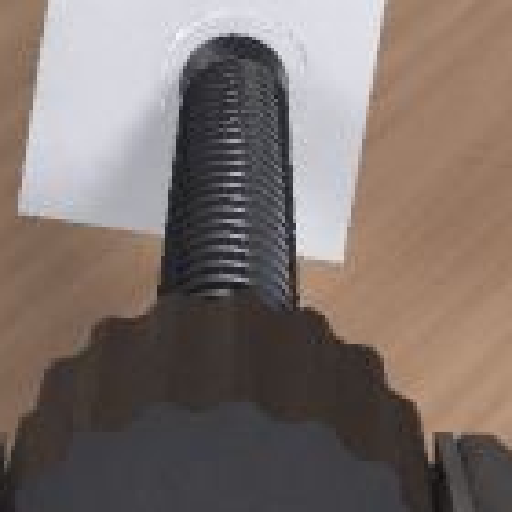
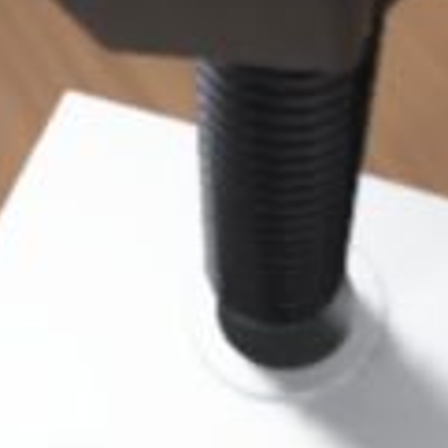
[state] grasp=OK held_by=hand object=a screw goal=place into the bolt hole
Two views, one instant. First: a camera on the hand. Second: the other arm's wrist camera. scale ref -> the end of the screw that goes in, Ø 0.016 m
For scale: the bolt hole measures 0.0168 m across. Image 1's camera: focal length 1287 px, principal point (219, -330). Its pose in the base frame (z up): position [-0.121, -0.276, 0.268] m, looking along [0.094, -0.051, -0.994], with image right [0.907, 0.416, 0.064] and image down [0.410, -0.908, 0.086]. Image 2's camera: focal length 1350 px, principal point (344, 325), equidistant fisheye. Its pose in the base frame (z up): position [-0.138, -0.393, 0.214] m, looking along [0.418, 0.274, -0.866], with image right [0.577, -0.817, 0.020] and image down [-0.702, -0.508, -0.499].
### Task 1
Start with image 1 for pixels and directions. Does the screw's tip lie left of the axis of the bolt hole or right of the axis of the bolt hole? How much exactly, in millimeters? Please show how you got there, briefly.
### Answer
Tip at (234, 106), bolt hole at (234, 87)
Gap along the axis ≈ 8.8 mm
Pushed straight in, it lands at (234, 82)
Its miss has a component of 0.1 px right
Scale that way ≈ 6.58 px/mm
Offset = 0.1 / 6.58 = 0.0 mm
=> 0.0 mm
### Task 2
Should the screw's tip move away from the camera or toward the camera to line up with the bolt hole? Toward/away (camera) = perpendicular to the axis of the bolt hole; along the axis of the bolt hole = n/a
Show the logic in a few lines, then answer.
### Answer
Image 1: tip at (234, 106), bolt hole at (234, 87)
Image 2: tip at (275, 268), bolt hole at (285, 305)
Let g be the gap along the axis, d the offset away from image 1's camera, and s the offset to the right in image 1
s ≈ 0.0 mm
In image 1 it looks 2.6 mm out along the axis: 0.38 g + 0.93 d = 2.6
In image 2 it looks 4.2 mm out along the axis: 0.45 g - 0.26 d + 0.85 s = 4.2
Solving: g = 8.9 mm, d = -0.8 mm
=> Away
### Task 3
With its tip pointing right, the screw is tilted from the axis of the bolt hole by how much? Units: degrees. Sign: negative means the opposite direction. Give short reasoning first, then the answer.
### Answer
Tip at (234, 106)
50 mm back along its center line: (226, 332)
If it were straight, that would be at (233, 299)
The difference has a component of 6.5 px left
At about 9.38 px/mm, that's 6.5 / 9.38 = 0.7 mm
Its tail end leans asin(0.7 / 50) = 1° that way, so its tip points right
=> 1
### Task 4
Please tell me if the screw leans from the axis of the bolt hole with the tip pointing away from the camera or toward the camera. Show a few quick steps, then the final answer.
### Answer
Tip at (234, 106)
50 mm back along its center line: (226, 332)
If it were straight, that would be at (233, 299)
The difference has a component of 34.6 px away from the camera
At about 9.01 px/mm, that's 34.6 / 9.01 = 3.8 mm
Its tail end leans asin(3.8 / 50) = 4° that way, so its tip points toward the camera
=> Toward
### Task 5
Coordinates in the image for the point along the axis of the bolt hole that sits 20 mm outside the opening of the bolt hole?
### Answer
(234, 145)
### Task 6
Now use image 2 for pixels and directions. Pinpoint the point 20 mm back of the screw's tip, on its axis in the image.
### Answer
(279, 176)
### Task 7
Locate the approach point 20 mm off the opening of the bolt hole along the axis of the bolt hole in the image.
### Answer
(277, 218)
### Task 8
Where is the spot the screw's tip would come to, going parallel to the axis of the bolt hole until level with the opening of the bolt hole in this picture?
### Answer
(279, 303)
